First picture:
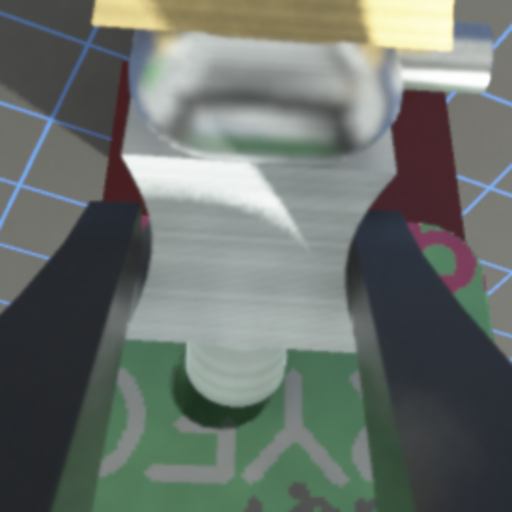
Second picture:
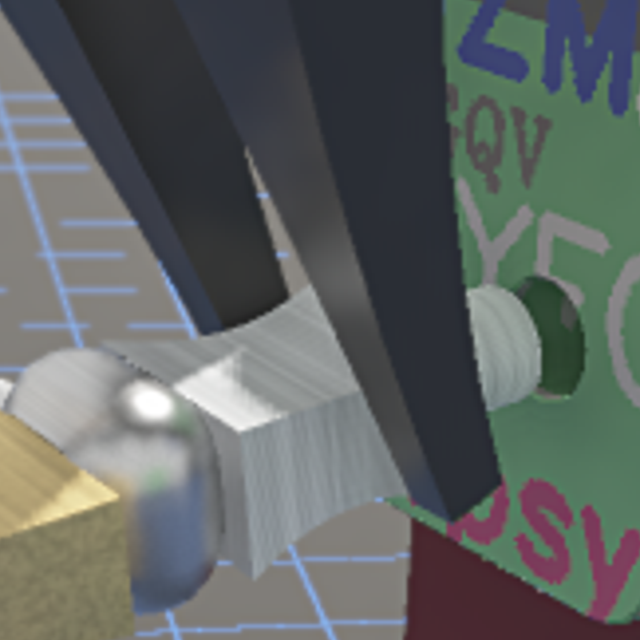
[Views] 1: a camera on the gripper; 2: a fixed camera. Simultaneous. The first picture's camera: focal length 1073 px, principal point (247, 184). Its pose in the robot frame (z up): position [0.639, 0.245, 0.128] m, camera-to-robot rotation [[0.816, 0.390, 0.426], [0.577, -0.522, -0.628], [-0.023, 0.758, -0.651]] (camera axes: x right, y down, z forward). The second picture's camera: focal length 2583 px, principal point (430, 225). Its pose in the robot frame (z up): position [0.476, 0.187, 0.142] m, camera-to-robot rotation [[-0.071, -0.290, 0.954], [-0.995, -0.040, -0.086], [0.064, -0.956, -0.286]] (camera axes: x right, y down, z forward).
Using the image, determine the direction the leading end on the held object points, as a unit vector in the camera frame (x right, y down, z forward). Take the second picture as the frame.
[0.81, -0.26, 0.52]
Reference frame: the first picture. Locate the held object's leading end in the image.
(235, 367)
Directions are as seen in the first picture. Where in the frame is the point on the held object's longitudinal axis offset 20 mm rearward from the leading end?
(248, 236)
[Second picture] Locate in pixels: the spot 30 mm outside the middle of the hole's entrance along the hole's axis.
(271, 395)
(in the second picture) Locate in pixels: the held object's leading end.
(506, 341)
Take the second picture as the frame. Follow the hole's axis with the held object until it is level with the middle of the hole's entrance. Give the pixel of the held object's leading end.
(532, 335)
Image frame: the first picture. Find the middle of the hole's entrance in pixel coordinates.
(222, 382)
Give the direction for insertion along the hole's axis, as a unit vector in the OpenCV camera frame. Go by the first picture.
[-0.02, 0.65, 0.76]
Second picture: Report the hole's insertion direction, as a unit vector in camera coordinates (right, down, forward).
[0.79, -0.13, 0.60]
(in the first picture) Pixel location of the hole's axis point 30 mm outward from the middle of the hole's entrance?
(223, 213)
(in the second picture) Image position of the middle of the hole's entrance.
(542, 339)
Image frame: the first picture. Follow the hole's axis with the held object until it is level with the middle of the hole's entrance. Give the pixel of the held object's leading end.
(234, 382)
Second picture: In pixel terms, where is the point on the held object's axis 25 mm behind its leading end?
(273, 422)
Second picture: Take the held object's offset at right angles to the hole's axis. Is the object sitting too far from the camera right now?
Yes
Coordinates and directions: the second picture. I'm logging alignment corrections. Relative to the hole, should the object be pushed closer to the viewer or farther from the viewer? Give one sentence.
It should be pushed closer to the viewer.
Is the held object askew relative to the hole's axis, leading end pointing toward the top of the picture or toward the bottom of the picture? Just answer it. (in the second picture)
Up
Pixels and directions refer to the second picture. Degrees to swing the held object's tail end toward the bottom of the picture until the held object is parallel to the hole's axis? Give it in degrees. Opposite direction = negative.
-7
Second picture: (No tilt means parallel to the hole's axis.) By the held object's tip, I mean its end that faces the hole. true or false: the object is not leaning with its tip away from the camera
true
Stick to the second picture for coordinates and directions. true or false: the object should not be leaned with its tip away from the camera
false
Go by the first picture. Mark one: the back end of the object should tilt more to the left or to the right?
left
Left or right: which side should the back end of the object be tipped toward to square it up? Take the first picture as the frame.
Left
